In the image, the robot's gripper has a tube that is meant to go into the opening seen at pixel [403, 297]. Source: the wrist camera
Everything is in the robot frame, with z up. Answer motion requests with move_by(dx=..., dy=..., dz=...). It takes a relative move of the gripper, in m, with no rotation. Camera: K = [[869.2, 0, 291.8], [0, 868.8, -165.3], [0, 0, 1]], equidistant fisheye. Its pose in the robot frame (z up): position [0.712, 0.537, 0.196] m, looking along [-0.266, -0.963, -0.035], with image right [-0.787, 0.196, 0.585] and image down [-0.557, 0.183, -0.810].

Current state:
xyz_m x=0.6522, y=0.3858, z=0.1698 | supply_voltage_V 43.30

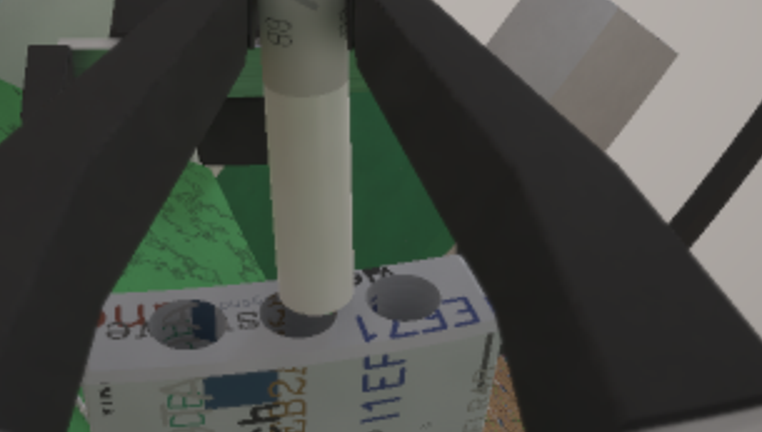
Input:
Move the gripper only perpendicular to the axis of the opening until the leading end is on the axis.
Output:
move_by(dx=-0.0153, dy=0.0027, dz=0.0113)
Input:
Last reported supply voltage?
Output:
43.30 V
